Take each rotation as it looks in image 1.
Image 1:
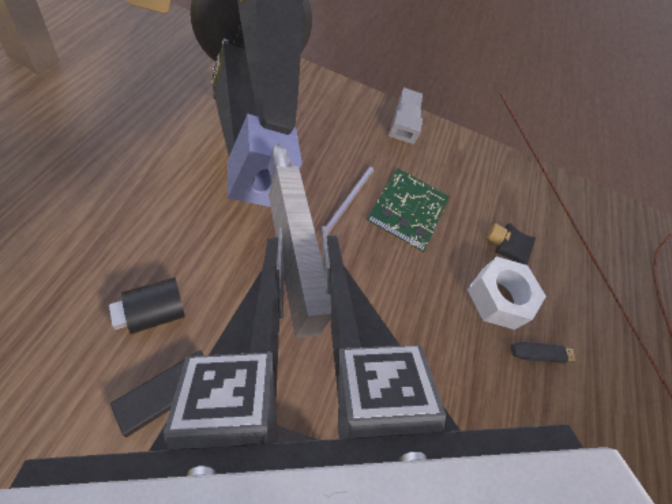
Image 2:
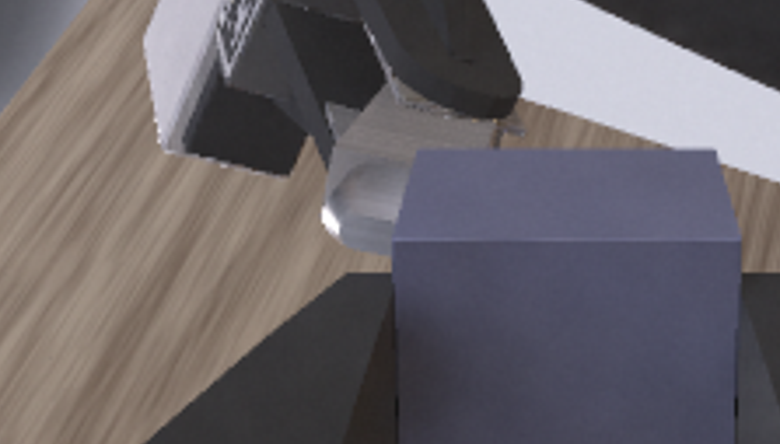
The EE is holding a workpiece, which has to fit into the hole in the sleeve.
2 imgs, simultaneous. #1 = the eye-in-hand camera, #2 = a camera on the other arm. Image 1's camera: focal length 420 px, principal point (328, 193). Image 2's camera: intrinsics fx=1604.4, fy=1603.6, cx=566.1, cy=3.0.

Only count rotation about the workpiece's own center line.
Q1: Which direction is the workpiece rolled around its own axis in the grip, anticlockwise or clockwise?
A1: Clockwise
